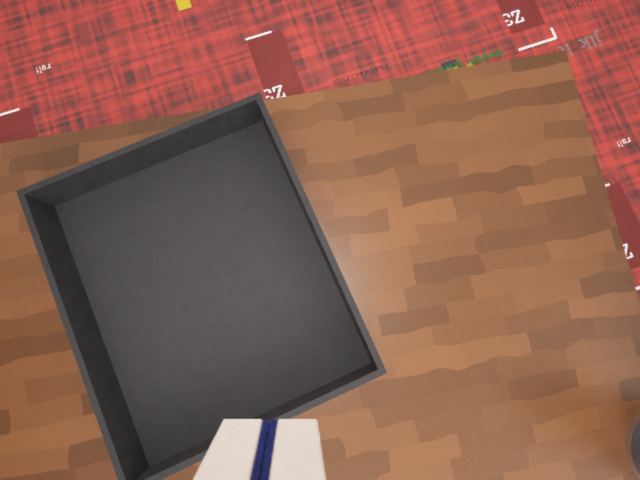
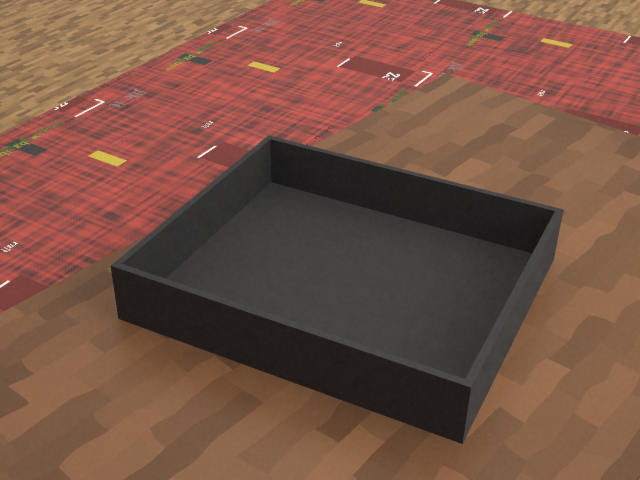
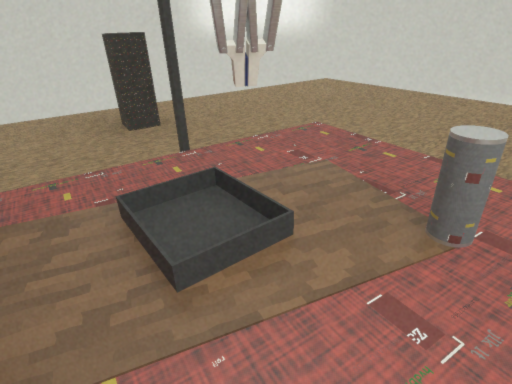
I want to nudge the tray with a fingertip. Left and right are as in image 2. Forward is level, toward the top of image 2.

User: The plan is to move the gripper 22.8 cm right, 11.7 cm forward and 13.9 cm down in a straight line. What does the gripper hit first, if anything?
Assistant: The can
